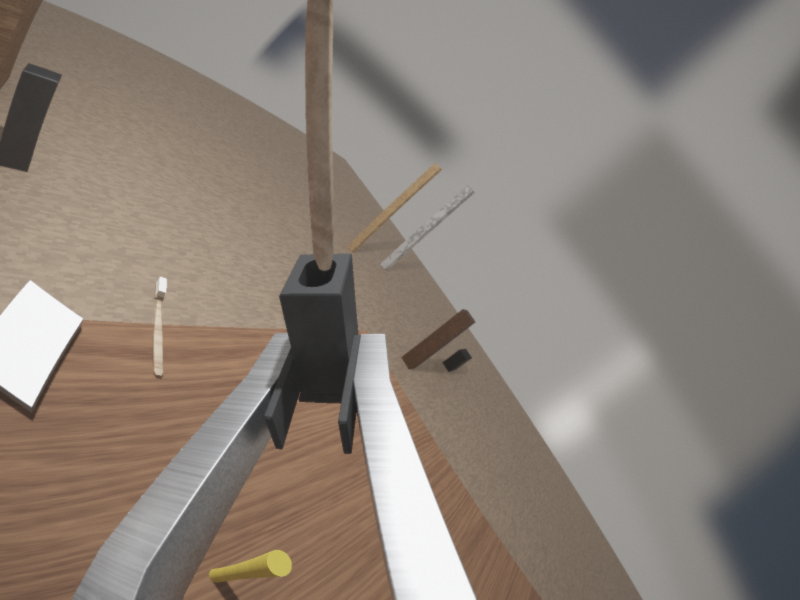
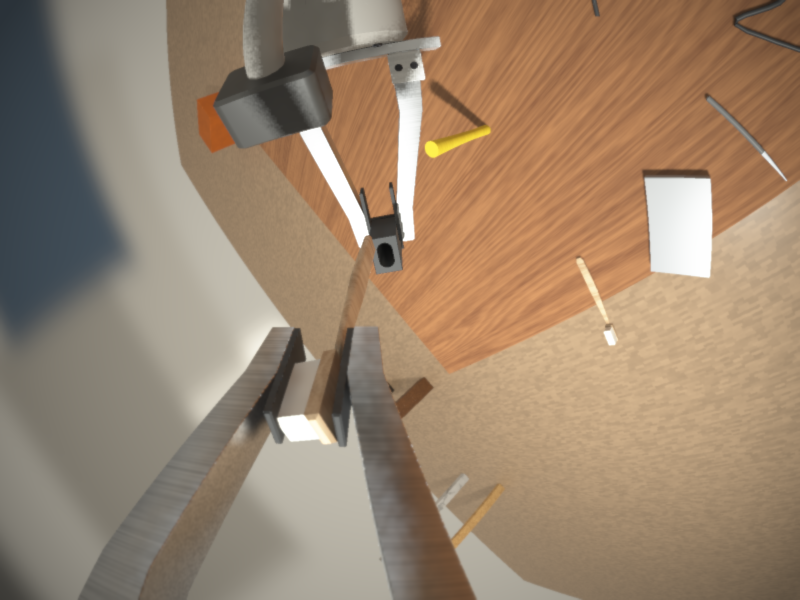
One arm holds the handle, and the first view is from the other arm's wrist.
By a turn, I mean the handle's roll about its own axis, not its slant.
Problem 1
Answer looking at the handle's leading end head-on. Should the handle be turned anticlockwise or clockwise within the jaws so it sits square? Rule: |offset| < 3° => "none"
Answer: Anticlockwise
